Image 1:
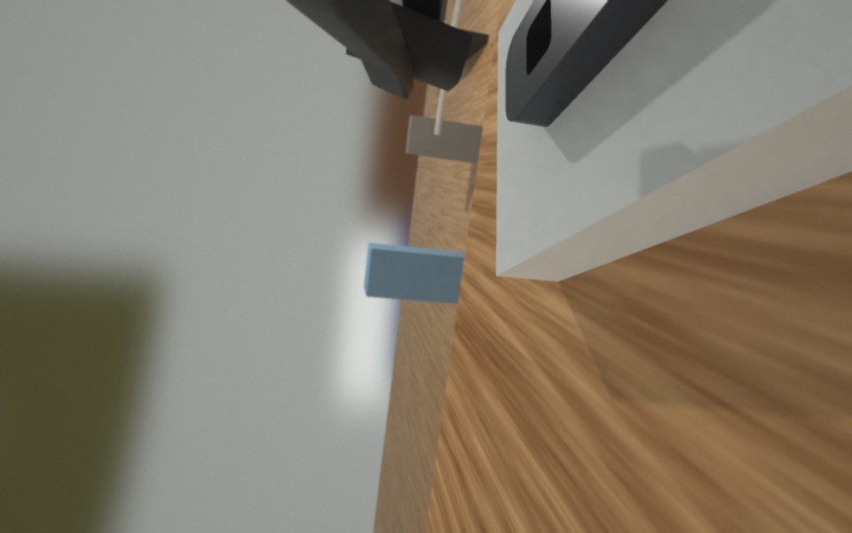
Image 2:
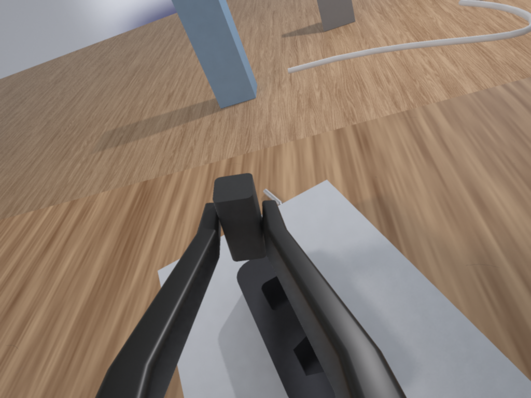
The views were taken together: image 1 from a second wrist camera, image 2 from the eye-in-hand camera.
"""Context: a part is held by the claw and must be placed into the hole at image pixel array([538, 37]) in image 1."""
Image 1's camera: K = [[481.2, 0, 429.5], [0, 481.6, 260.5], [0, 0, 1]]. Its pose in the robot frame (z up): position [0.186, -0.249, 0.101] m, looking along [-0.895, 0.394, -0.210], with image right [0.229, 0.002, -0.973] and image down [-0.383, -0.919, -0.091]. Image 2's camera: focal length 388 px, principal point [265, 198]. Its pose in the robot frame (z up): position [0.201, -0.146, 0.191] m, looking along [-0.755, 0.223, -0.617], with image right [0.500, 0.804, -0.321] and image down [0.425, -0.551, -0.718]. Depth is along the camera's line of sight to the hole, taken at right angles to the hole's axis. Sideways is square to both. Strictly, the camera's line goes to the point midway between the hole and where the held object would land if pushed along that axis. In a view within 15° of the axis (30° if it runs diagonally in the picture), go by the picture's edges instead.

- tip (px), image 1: [459, 63]
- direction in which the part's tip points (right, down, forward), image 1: [0.94, 0.25, 0.24]
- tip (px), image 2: [249, 246]
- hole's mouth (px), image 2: [282, 289]
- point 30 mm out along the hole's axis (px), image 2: [262, 249]
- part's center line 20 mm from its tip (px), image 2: [241, 216]
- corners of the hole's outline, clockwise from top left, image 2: [259, 285], [291, 267], [307, 293], [273, 313]
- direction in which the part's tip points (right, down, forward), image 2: [0.16, 0.74, 0.65]
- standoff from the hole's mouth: 22.1 mm
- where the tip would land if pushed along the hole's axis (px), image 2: [264, 274]
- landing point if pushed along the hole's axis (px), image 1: [520, 75]

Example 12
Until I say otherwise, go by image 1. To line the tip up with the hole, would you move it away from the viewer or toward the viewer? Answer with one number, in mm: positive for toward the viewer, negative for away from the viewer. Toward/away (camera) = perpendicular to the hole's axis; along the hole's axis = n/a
8.3

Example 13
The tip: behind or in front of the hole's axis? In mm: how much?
8.3 mm behind

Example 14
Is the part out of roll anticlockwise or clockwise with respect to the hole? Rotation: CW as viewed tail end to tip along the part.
clockwise

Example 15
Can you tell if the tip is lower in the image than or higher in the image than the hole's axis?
lower

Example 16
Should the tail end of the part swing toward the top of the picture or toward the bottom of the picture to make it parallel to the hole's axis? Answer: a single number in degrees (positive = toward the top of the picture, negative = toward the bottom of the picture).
-9

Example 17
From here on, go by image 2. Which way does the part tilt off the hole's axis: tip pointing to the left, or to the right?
left

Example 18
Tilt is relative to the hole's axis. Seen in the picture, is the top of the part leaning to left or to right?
right
